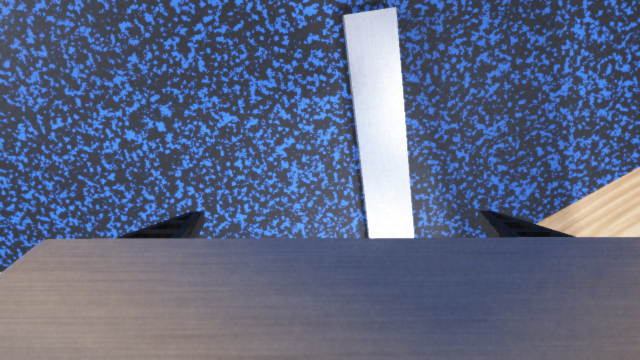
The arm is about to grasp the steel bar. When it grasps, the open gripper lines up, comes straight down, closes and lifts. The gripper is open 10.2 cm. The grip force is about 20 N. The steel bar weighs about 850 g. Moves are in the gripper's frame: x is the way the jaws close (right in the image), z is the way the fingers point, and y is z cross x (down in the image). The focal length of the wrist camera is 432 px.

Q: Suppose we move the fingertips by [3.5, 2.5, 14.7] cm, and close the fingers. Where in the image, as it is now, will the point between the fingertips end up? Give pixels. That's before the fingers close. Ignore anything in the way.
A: [377, 162]

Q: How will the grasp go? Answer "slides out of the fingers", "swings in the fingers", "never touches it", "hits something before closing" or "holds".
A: holds
